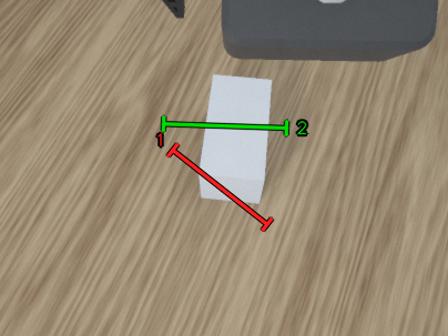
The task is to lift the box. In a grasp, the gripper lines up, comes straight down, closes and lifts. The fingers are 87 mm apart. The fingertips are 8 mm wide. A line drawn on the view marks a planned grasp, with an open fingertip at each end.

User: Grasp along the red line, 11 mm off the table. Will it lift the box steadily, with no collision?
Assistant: No.
